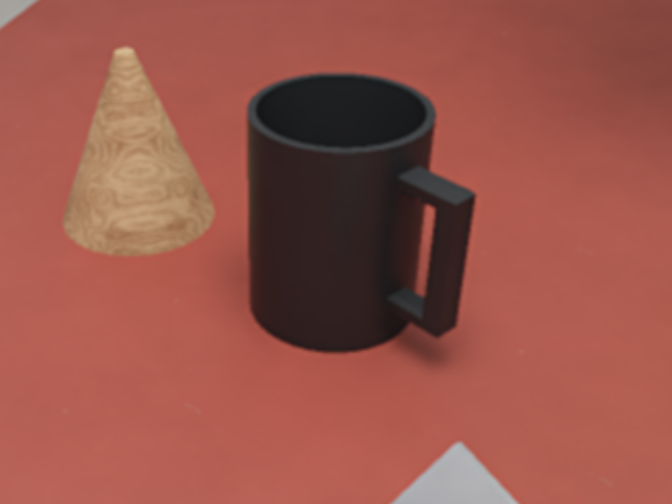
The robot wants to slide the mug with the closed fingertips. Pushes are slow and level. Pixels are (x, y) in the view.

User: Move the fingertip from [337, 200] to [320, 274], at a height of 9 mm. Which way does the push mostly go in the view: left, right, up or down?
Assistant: down

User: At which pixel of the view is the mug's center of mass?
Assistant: [345, 230]

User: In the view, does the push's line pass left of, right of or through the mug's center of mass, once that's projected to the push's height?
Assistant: Left of it

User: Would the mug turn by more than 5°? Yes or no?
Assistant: Yes
